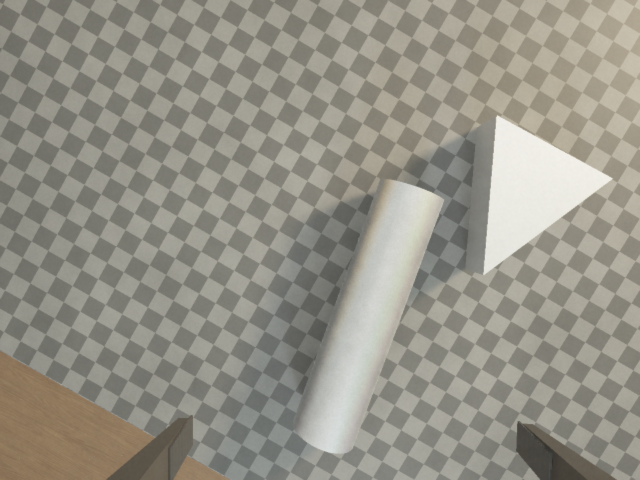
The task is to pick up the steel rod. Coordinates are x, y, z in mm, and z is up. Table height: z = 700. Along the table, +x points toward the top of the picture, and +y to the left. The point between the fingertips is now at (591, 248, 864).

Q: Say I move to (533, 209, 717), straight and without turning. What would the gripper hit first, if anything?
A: The steel rod

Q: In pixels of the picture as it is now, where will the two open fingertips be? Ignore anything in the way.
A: (326, 400) and (466, 403)
